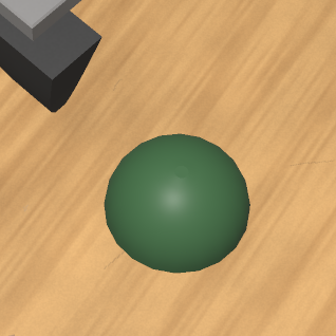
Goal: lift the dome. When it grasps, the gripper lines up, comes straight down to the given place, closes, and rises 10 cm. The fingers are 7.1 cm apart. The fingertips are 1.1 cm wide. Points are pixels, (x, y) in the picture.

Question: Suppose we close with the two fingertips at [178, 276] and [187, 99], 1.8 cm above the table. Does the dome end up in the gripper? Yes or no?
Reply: No
